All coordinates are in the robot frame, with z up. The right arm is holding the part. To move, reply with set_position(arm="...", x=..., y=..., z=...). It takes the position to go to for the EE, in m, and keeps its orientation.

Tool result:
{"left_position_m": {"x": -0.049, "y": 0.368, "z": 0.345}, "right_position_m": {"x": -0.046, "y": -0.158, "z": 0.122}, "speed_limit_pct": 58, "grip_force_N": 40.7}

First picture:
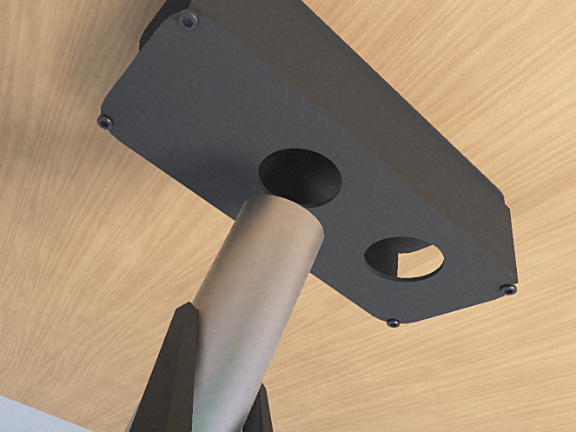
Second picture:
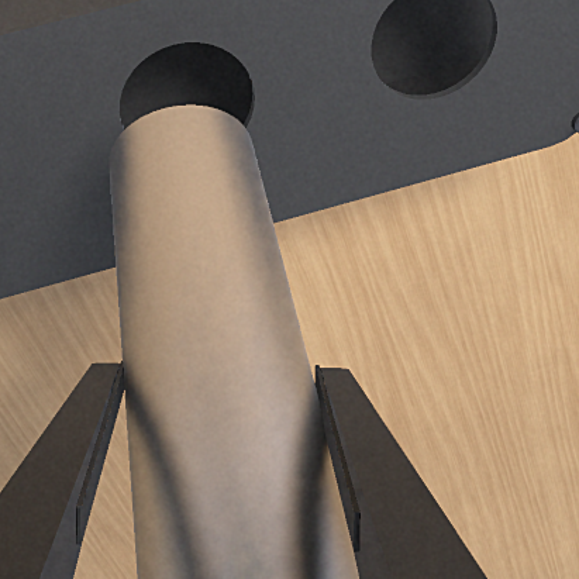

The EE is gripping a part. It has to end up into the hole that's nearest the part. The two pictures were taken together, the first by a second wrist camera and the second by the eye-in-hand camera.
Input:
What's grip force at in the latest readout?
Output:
40.7 N

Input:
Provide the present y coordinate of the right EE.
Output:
-0.158 m
